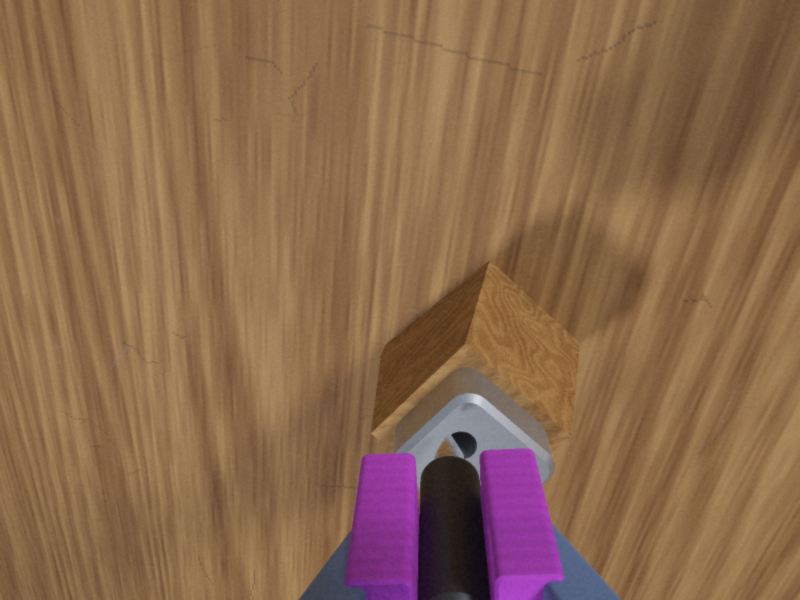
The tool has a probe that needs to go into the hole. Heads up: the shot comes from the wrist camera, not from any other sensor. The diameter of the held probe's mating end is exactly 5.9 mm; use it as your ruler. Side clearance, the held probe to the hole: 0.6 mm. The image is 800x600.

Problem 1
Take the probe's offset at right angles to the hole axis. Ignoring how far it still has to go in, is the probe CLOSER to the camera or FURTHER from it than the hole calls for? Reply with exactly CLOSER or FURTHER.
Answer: CLOSER

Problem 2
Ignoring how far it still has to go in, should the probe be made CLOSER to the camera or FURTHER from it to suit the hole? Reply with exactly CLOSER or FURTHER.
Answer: FURTHER

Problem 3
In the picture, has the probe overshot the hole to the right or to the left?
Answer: It has overshot to the left.

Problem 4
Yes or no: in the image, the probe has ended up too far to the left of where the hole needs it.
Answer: Yes

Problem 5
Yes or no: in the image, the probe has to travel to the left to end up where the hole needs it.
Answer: No
